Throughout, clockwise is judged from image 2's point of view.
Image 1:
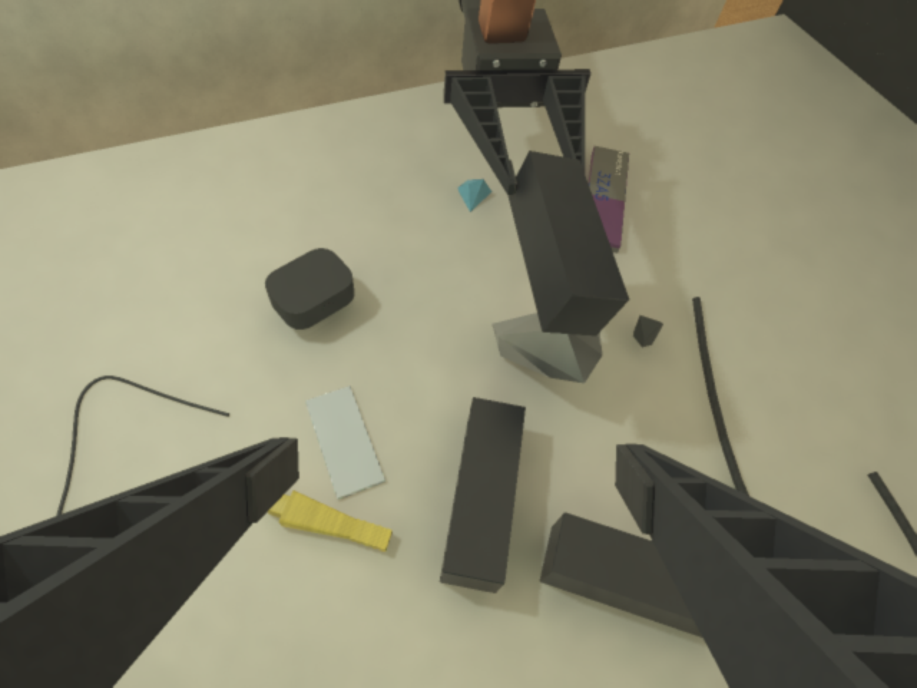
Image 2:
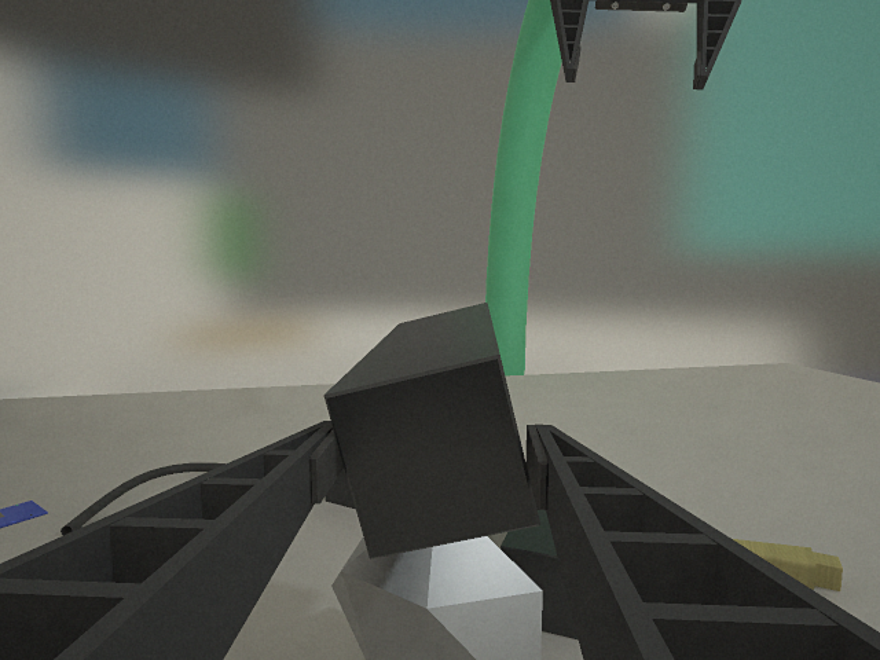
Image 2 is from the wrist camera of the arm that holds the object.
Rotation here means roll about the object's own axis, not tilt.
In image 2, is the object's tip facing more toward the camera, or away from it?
away
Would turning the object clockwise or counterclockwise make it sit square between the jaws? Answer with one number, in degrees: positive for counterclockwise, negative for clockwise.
-14
